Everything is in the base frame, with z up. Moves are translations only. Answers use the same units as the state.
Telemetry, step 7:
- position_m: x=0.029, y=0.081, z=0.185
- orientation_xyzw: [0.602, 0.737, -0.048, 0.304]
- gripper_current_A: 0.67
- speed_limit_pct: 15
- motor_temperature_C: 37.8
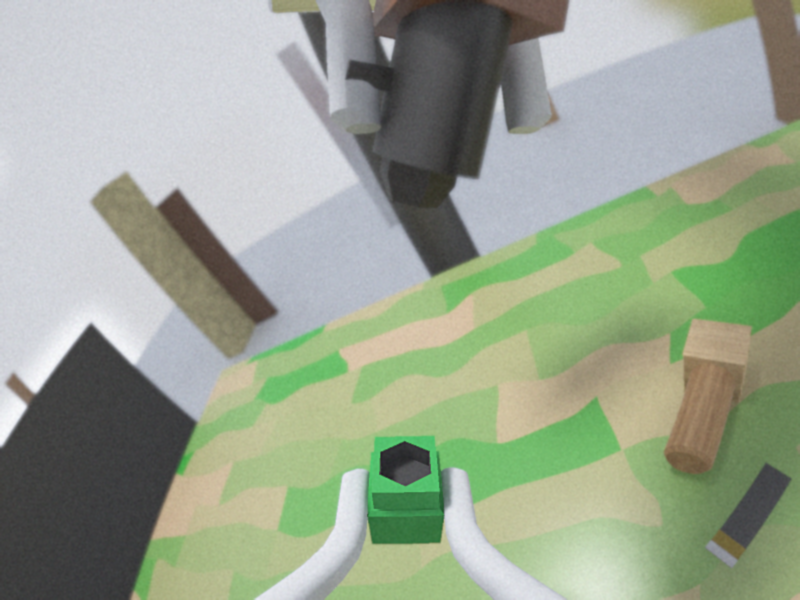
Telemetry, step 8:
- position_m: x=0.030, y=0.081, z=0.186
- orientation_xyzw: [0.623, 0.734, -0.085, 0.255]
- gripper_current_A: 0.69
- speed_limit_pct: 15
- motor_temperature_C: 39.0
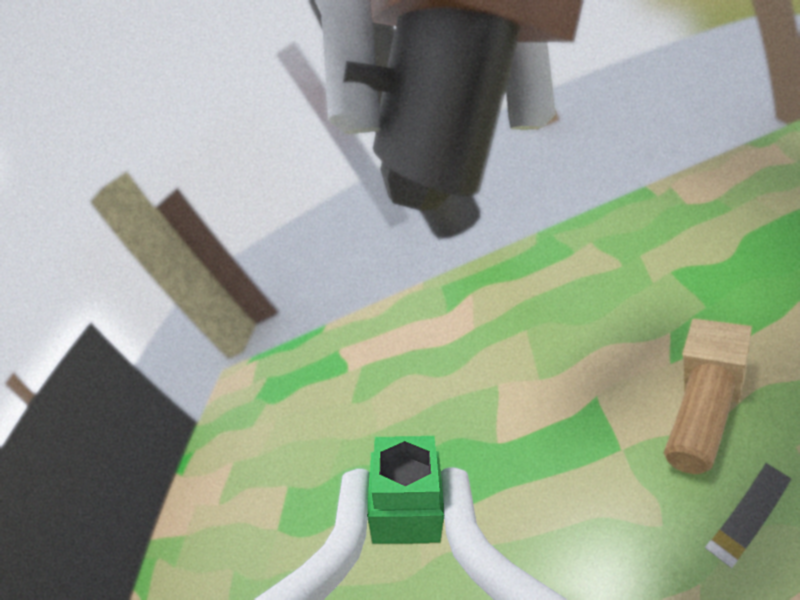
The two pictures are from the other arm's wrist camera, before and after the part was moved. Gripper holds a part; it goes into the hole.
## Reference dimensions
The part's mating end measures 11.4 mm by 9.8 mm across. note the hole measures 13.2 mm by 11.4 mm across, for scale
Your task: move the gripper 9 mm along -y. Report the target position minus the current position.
x=0.000, y=-0.009, z=0.000
